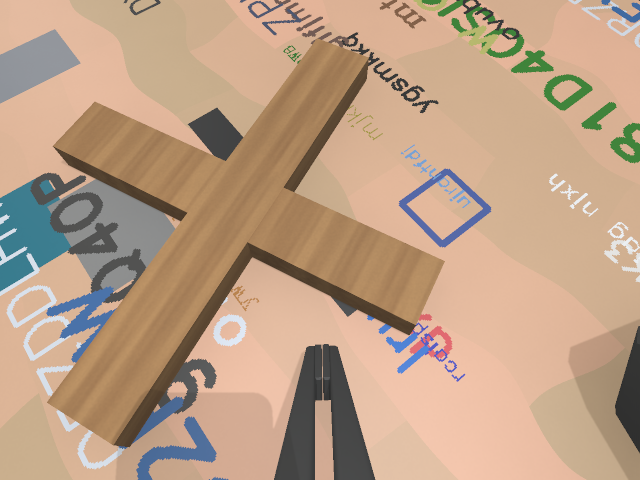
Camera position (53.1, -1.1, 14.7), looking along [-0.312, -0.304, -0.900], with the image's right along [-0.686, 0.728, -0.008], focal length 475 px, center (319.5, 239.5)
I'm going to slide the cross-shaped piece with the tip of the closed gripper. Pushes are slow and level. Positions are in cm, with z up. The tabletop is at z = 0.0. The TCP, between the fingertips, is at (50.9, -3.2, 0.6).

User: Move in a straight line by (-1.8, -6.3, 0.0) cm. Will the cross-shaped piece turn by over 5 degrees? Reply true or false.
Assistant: false

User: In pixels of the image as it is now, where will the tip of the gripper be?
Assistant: (226, 190)

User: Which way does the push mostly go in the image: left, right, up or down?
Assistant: up

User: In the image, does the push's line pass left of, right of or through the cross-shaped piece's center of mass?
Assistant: Through it

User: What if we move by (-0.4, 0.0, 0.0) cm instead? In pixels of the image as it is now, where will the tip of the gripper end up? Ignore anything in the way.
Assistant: (331, 344)
